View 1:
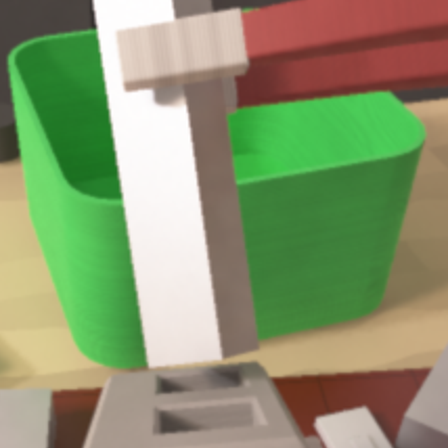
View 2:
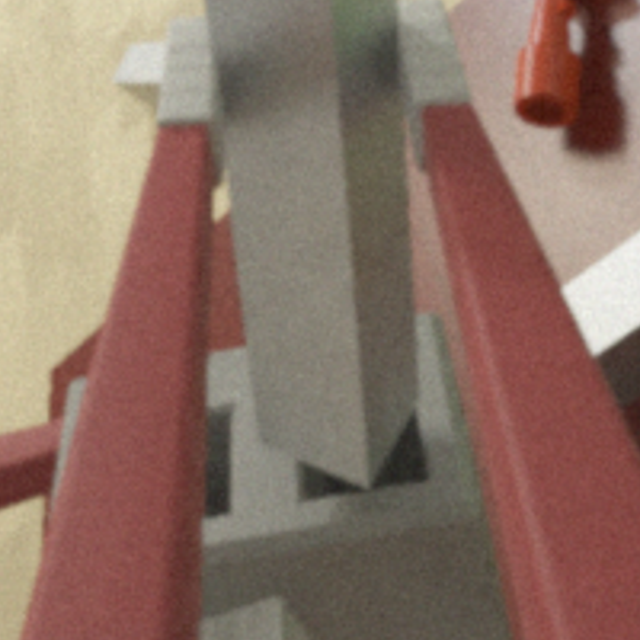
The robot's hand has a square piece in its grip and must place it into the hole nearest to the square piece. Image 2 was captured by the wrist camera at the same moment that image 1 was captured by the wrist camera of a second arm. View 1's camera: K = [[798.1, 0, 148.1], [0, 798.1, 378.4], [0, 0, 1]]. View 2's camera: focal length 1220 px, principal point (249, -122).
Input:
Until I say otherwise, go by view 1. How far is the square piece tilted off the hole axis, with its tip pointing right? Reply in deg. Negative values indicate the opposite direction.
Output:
3
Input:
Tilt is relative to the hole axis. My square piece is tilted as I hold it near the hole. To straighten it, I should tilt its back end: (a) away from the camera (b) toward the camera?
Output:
b
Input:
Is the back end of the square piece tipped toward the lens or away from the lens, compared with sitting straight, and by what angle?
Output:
Away from the lens, 8°
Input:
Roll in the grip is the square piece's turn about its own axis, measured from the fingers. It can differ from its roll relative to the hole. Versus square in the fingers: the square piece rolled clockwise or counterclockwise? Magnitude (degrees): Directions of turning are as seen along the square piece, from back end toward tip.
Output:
clockwise, 31°
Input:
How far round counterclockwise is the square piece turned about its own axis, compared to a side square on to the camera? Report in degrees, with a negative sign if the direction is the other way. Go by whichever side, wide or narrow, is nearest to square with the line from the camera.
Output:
-30
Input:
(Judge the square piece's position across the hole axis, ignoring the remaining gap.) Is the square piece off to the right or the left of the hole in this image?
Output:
The right
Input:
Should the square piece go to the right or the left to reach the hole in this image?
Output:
The left
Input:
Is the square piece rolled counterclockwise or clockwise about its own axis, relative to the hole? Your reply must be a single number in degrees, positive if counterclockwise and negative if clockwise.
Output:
-31
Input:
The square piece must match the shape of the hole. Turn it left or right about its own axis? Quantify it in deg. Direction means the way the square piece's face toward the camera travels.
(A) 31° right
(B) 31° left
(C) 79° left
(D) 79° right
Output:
A
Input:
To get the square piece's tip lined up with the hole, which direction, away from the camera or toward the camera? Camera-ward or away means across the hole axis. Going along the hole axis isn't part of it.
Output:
away
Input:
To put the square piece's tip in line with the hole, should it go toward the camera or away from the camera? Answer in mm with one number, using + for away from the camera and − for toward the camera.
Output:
2.1
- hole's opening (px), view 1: (200, 379)
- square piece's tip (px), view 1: (205, 358)
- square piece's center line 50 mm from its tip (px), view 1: (174, 144)
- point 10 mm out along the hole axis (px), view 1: (197, 338)
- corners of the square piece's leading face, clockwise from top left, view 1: (149, 367), (190, 357), (259, 349), (222, 359)
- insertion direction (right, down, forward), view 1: [0.10, 0.97, 0.22]
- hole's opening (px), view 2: (359, 433)
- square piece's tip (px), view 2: (340, 420)
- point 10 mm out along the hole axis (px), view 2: (346, 391)
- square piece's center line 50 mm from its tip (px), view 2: (317, 163)
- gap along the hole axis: 5.4 mm
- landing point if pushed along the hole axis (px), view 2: (347, 443)
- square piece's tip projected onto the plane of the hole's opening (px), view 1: (206, 380)
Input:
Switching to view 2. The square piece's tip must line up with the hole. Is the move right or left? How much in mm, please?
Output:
right, 2.3 mm
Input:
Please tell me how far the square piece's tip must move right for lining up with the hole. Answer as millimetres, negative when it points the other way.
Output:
2.3
